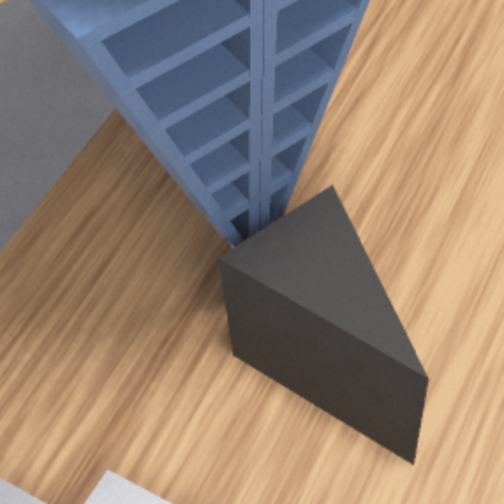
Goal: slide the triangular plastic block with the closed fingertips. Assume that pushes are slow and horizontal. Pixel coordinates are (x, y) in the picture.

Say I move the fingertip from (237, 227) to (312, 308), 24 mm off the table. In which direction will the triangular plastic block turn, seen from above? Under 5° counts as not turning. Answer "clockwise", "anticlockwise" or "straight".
straight
